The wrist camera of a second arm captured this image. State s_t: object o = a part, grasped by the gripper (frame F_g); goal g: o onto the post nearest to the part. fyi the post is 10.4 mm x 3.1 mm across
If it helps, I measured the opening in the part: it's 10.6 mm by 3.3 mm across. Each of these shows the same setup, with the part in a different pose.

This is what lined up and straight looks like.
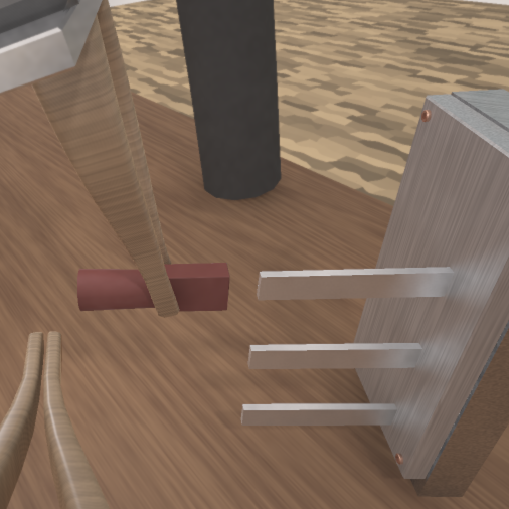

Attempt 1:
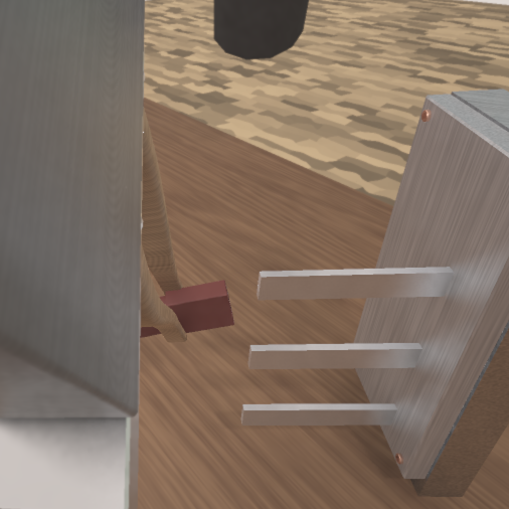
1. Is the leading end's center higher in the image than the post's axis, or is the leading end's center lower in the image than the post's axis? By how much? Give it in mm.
6 mm lower
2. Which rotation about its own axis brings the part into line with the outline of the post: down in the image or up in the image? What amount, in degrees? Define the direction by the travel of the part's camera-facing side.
2° up
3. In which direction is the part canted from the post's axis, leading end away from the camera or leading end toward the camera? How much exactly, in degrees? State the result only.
9° toward
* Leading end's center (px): (229, 302)

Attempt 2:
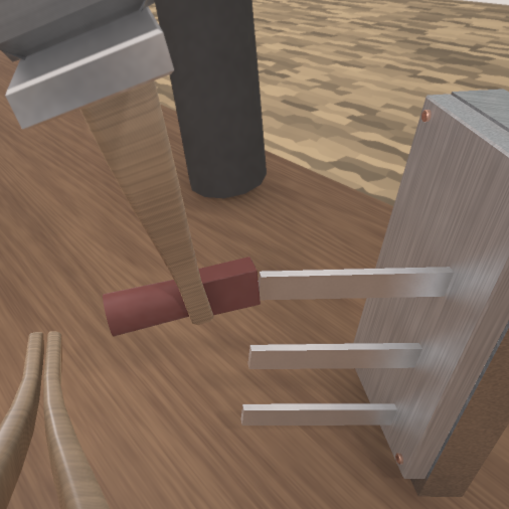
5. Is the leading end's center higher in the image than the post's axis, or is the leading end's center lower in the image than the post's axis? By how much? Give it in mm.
2 mm higher
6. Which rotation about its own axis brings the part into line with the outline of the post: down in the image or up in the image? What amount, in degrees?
0°
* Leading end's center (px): (255, 280)

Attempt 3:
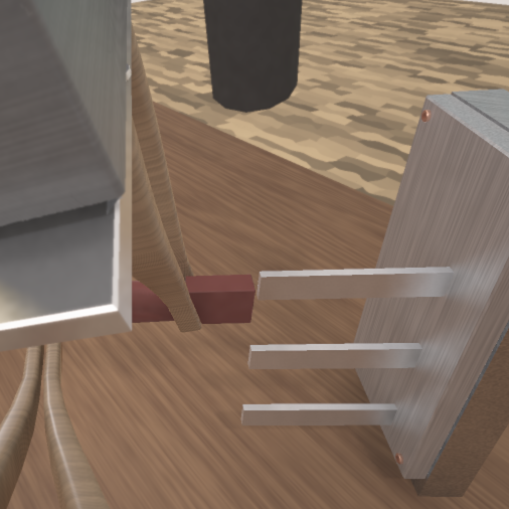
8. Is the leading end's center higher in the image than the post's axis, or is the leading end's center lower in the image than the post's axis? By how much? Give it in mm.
4 mm lower
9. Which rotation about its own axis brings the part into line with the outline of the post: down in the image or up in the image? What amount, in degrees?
4° up
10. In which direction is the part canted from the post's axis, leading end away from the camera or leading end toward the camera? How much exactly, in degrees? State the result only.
0°
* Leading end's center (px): (251, 298)

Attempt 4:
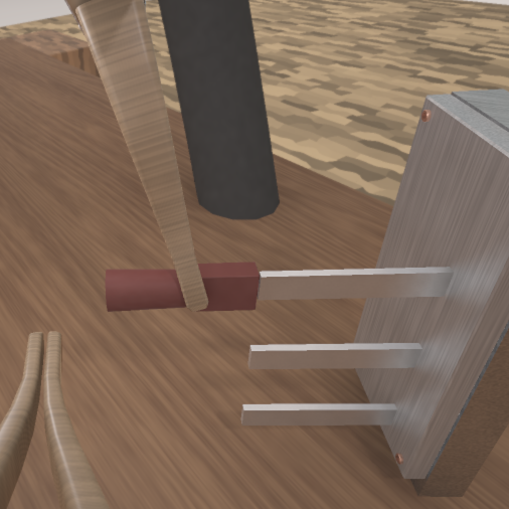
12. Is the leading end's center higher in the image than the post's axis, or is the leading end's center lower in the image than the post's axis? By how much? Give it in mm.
0 mm
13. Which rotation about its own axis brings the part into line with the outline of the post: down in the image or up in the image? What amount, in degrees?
0°
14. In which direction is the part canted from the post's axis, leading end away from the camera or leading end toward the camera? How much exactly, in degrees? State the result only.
0°
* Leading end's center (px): (255, 286)
